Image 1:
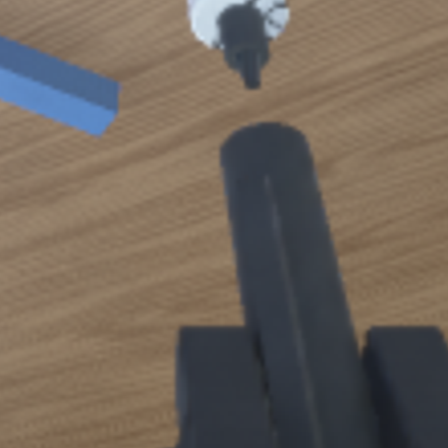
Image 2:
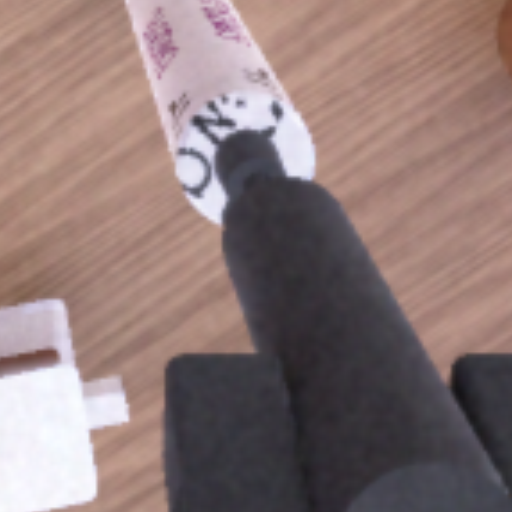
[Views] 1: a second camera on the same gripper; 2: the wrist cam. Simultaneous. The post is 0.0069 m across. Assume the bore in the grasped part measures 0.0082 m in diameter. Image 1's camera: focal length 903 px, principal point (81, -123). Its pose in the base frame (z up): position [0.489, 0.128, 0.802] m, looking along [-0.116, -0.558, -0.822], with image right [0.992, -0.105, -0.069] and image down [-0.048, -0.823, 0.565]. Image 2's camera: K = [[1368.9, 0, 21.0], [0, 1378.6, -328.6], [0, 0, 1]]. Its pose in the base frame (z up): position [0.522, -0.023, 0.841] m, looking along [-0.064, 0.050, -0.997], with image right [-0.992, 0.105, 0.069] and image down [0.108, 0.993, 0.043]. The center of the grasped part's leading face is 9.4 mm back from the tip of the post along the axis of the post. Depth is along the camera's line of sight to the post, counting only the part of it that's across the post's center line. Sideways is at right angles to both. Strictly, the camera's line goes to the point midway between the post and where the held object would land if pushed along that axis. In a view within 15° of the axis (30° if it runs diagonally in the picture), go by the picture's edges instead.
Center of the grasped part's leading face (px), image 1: (263, 149)
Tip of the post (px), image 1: (252, 84)
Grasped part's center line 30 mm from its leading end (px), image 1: (312, 400)
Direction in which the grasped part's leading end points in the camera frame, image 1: [0.00, -0.59, 0.81]
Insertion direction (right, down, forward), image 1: [0.00, -0.59, 0.81]
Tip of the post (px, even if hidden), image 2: (267, 209)
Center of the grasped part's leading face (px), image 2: (286, 239)
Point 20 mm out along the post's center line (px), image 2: (313, 311)
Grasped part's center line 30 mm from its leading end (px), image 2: (375, 436)
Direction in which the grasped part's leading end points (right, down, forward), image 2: [0.00, -0.01, 1.00]
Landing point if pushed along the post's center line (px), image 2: (266, 197)
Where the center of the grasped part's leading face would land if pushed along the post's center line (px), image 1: (252, 90)
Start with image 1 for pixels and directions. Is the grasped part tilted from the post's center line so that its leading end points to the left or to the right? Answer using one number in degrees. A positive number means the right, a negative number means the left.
0
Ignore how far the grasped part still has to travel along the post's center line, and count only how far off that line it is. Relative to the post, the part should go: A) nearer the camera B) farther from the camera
A
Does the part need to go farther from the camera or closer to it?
Closer to the camera, by 1 mm.
